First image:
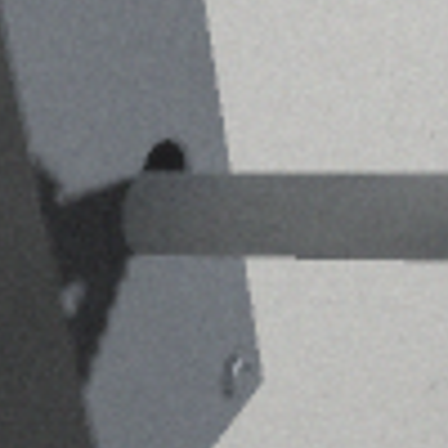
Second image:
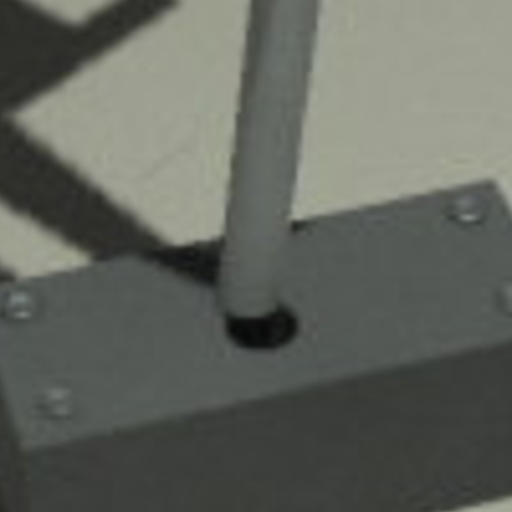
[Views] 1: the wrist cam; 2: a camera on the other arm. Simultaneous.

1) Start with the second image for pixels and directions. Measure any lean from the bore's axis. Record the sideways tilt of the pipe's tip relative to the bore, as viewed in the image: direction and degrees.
Left, 6°

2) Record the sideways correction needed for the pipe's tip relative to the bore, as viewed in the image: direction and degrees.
Right, 6°

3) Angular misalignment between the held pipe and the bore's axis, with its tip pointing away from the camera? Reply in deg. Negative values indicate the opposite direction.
1

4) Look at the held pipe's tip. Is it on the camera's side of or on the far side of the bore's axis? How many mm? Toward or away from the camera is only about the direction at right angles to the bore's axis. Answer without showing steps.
far side, 4.1 mm
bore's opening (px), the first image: x=166, y=185
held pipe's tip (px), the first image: x=146, y=213
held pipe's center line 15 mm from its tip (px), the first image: x=298, y=215
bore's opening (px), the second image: x=261, y=323
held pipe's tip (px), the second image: x=247, y=296
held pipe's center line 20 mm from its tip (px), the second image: x=264, y=163
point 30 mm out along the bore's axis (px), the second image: x=257, y=117
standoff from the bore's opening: 0.6 mm
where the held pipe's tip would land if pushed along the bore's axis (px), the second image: x=247, y=299
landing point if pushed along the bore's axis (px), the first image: x=140, y=213

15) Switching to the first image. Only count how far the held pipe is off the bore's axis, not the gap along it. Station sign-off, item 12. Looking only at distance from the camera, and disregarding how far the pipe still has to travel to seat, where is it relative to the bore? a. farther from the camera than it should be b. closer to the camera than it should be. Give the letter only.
b

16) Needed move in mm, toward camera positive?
-3.4 mm
